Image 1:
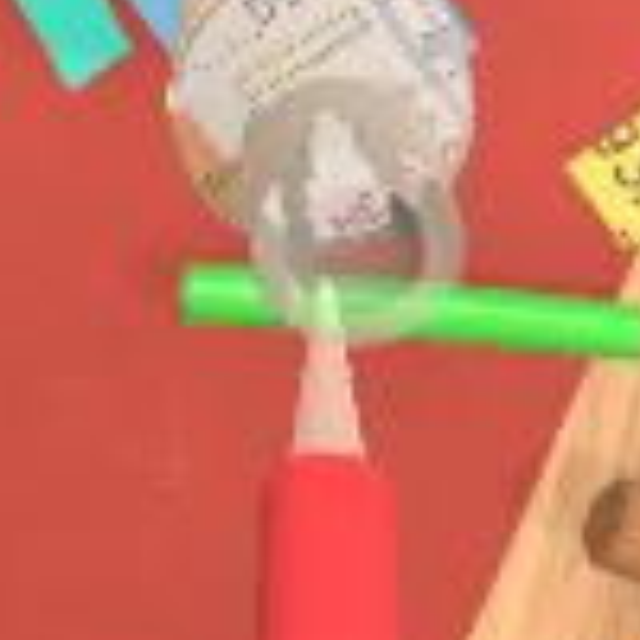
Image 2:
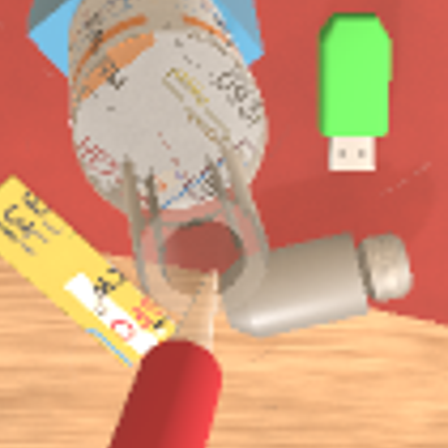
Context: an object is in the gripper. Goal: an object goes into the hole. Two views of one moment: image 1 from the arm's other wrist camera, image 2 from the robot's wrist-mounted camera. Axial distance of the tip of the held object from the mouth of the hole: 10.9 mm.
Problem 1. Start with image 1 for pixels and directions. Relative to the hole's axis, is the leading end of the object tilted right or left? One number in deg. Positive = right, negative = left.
+6

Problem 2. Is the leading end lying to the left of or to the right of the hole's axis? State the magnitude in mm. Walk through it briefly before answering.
Leading end at (325, 285), hole at (357, 250)
Gap along the axis ≈ 10.9 mm
Pushed straight in, it lands at (318, 245)
Its miss has a component of 37.1 px left
Scale that way ≈ 11.18 px/mm
Offset = 37.1 / 11.18 = 3.3 mm
=> Left, 3.3 mm

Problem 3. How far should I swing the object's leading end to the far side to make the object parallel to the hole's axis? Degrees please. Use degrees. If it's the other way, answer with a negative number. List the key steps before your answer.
If it were straight, the object would be seen about 20° from end-on
It's seen about 34° from end-on
Its back end leans 34 - 20 = 14° to the far side, so its leading end points to the near side
=> +14

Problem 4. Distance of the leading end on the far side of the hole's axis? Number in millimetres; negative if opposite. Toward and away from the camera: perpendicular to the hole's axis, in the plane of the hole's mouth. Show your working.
Image 1: leading end at (325, 285), hole at (357, 250)
Image 2: leading end at (213, 271), hole at (202, 259)
Let g be the gap along the axis, d the offset away from image 1's camera, and s the offset to the right in image 1
s ≈ -3.3 mm
In image 1 it looks 2.3 mm out along the axis: 0.33 g + 0.94 d + 0.03 s = 2.3
In image 2 it looks 1.9 mm out along the axis: 0.45 g + 0.05 d + 0.89 s = 1.9
Solving: g = 10.9 mm, d = -1.3 mm
=> -1.3
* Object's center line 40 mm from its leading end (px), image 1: (327, 612)
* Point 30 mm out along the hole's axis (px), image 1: (387, 376)
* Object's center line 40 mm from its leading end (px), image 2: (163, 429)
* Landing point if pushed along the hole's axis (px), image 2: (204, 237)
